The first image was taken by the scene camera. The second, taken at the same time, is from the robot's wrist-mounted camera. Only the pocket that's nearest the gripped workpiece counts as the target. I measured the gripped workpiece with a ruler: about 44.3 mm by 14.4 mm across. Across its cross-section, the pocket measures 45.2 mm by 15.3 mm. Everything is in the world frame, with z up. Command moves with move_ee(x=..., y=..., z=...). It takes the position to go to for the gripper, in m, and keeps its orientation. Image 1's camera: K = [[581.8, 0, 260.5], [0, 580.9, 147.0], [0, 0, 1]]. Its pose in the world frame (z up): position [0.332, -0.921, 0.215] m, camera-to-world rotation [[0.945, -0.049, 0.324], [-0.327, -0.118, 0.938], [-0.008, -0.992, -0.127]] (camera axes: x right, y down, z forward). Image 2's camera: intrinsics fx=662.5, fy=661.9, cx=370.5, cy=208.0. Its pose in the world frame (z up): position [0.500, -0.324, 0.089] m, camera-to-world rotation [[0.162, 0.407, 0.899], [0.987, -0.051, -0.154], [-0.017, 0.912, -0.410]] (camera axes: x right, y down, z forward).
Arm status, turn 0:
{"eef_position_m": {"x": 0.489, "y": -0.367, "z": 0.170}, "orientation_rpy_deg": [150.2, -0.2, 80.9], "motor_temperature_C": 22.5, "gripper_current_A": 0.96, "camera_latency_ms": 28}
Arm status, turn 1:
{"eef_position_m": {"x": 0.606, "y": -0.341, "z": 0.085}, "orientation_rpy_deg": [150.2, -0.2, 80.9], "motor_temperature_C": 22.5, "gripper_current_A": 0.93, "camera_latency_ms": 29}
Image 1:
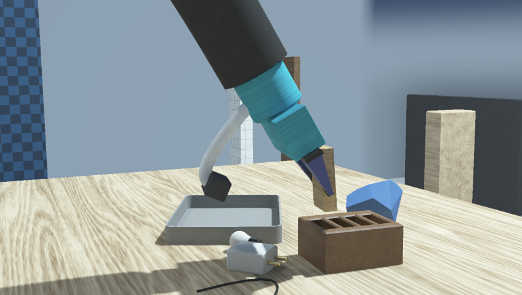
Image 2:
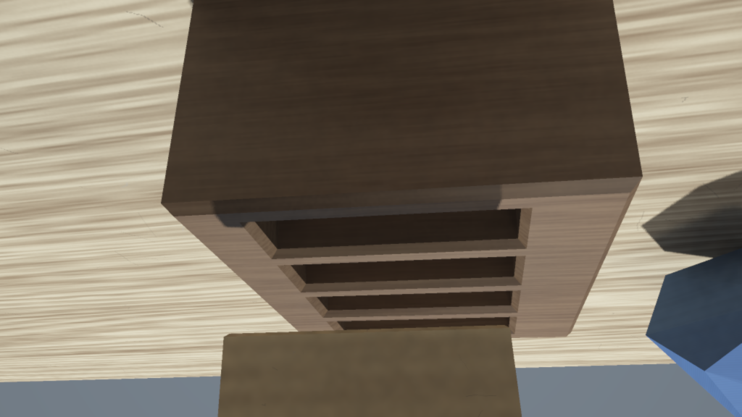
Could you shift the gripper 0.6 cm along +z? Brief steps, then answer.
Now at {"x": 0.606, "y": -0.341, "z": 0.085}
Move by {"x": 0.000, "y": 0.000, "z": 0.006}
x: 0.606 + 0.000 = 0.606
y: -0.341 + 0.000 = -0.341
z: 0.085 + 0.006 = 0.091
Answer: move_ee(x=0.606, y=-0.341, z=0.091)
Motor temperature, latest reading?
22.5 C
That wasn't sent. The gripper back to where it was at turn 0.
move_ee(x=0.489, y=-0.367, z=0.170)
